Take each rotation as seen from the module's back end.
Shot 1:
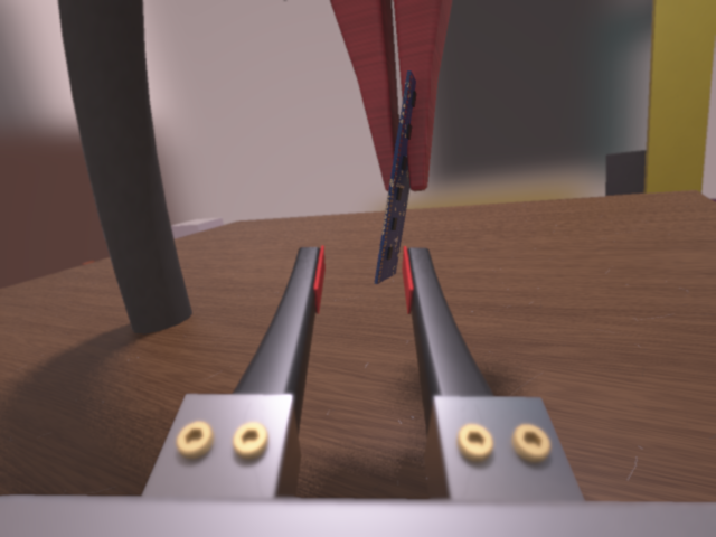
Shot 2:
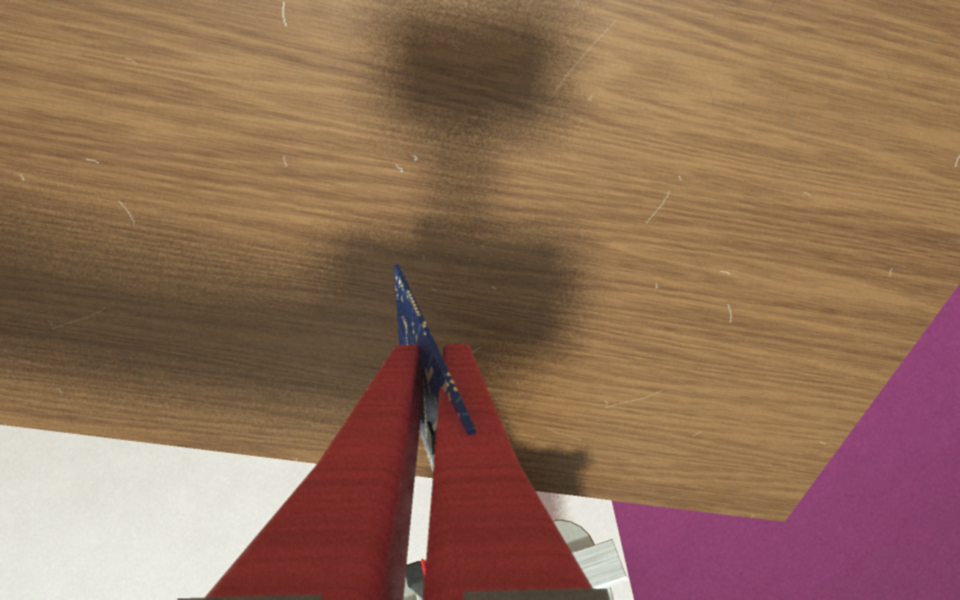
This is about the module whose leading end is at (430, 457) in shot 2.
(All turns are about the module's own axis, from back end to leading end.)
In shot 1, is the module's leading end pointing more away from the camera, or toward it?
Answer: Toward

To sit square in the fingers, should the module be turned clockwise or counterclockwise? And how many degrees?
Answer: Clockwise, 14°
